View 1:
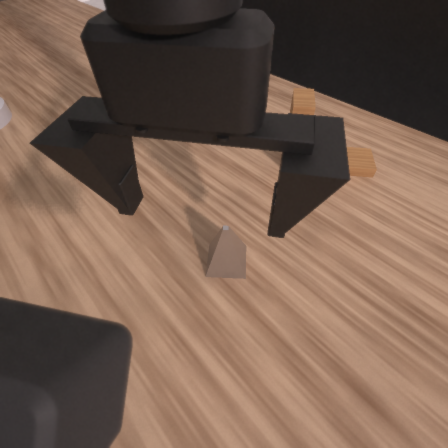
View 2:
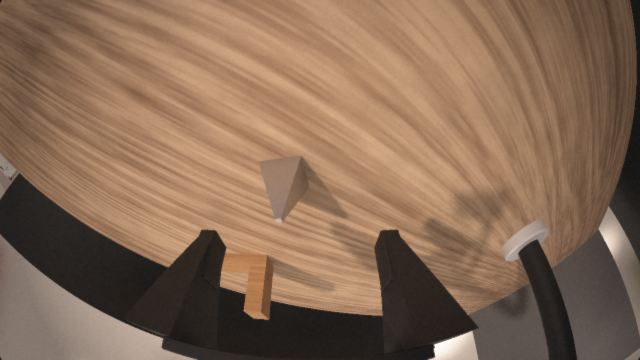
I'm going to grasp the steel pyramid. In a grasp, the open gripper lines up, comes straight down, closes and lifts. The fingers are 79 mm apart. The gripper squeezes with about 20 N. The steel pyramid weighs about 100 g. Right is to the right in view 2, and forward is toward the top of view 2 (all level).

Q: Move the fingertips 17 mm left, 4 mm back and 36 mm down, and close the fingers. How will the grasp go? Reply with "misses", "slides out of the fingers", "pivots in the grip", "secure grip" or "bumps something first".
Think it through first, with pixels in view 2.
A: Open fingertips: (214, 194) and (338, 194)
Their height above the table: 24 mm
Way in: clear.
The fingers overlap it by 16 mm from their tips.
Width at the pads: 14 mm
Once gripped, the pads press on it about 20° from head-on.
Weight: about 100 g
Center of mass: (283, 186), 2 mm horizontally from the middle of where it's gripped
The pads can hold that.
Answer: secure grip

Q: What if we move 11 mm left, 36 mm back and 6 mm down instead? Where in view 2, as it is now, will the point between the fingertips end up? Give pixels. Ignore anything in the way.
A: (284, 262)

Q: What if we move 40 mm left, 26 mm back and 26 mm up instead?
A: (228, 301)

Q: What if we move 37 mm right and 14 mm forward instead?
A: (377, 223)
